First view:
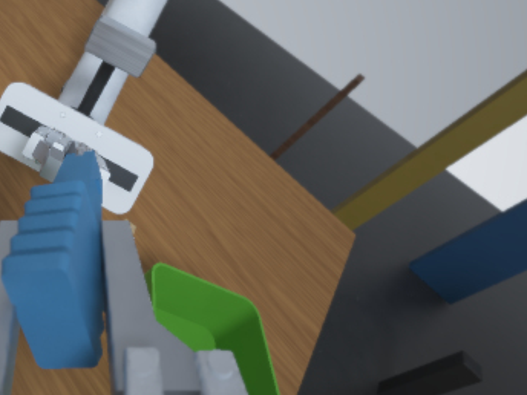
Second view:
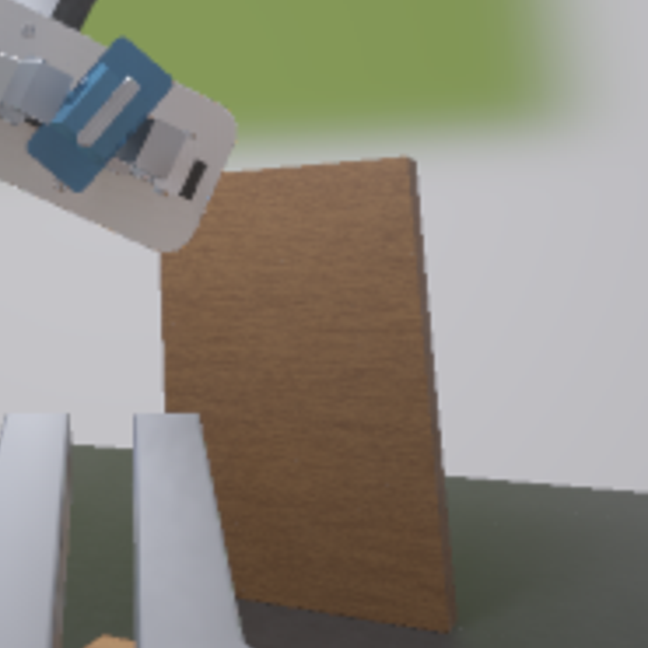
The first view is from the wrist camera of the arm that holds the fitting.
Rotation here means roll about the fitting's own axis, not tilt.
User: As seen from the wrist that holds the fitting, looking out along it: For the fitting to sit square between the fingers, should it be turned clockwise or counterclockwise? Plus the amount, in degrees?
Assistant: Clockwise, 15 degrees

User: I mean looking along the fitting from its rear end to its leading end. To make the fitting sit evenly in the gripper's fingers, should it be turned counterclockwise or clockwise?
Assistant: Clockwise

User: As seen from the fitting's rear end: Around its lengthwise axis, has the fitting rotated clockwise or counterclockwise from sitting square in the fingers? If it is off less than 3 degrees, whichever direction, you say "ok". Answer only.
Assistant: Counterclockwise

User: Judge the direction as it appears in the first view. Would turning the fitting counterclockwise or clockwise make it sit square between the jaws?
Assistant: Clockwise
